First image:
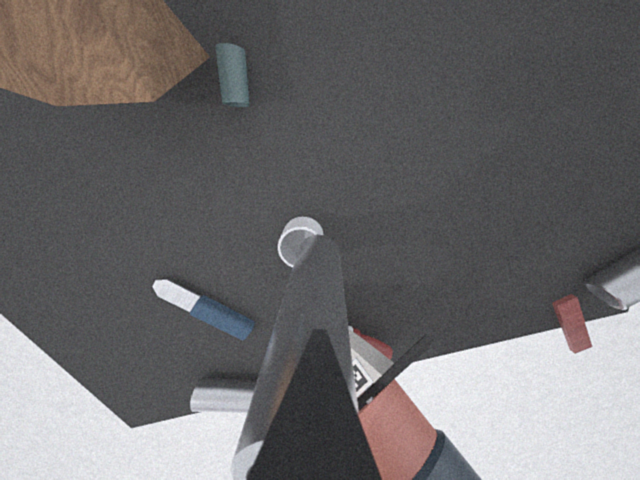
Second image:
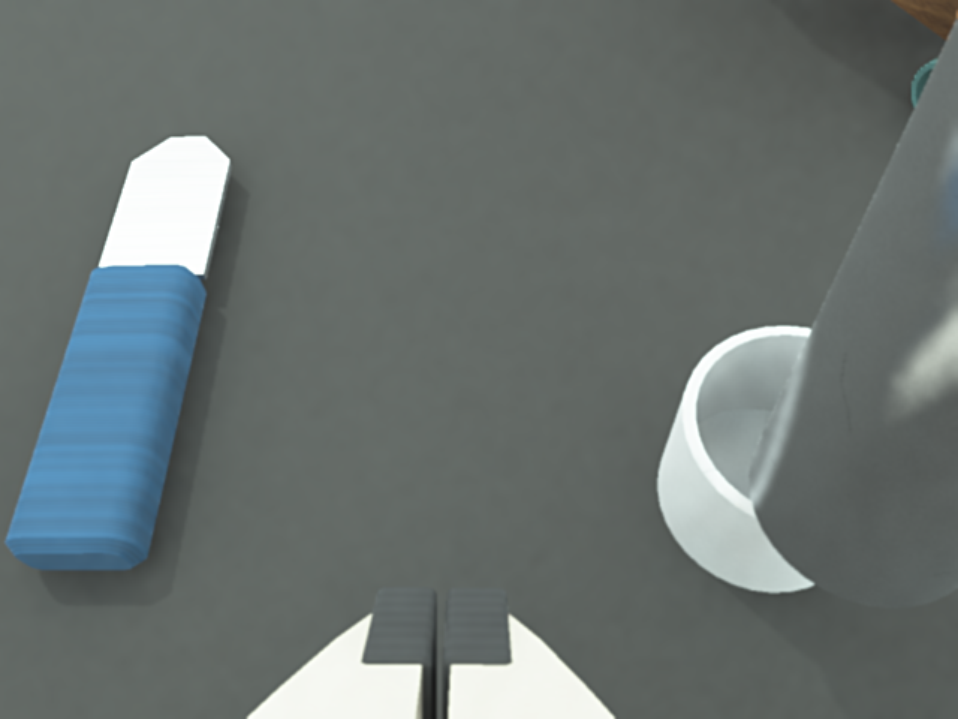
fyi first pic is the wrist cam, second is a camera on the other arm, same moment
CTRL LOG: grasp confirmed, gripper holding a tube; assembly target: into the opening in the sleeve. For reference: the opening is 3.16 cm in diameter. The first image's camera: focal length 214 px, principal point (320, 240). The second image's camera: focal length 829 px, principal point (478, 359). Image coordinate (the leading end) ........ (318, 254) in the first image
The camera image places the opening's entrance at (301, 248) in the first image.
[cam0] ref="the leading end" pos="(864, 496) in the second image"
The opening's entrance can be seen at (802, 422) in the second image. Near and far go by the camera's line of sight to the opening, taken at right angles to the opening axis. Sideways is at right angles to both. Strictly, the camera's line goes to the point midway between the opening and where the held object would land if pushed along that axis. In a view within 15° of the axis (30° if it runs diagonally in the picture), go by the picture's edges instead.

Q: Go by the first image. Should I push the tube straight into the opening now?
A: Not yet. Swing the tube's back end 2 degrees right, pivoting on its leading end. Move the tube 13.6 mm left and 1.9 mm towards the camera. Then slide it straight in.
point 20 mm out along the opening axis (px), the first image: (298, 261)
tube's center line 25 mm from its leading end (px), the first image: (317, 270)
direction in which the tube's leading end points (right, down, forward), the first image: [0.03, -0.37, 0.93]
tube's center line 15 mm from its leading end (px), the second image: (904, 444)
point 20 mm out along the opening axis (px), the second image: (848, 349)
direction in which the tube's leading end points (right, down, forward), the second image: [0.05, 0.56, 0.82]
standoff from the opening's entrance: 2.2 mm
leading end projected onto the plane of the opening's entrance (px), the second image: (858, 502)
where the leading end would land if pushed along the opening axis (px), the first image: (318, 252)
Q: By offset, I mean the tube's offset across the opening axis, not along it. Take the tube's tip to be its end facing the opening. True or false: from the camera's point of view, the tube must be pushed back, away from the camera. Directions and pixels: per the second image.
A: True
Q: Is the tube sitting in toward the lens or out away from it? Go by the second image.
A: in
